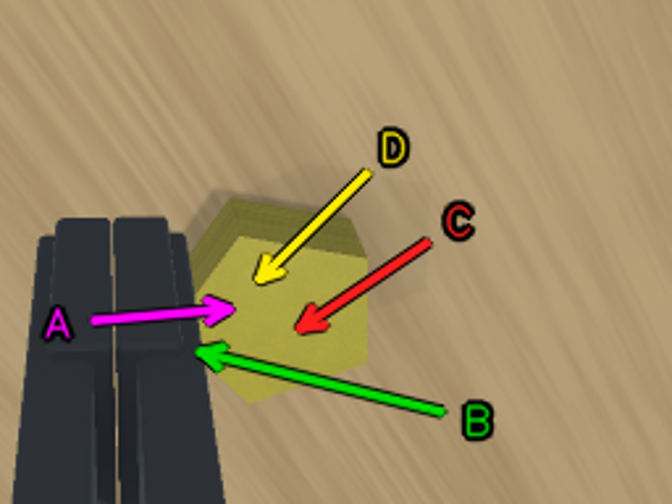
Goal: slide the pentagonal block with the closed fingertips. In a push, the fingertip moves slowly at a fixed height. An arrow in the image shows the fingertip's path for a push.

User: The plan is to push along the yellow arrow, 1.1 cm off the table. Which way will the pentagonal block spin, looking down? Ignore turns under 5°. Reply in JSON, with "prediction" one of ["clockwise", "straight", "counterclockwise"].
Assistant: {"prediction": "counterclockwise"}
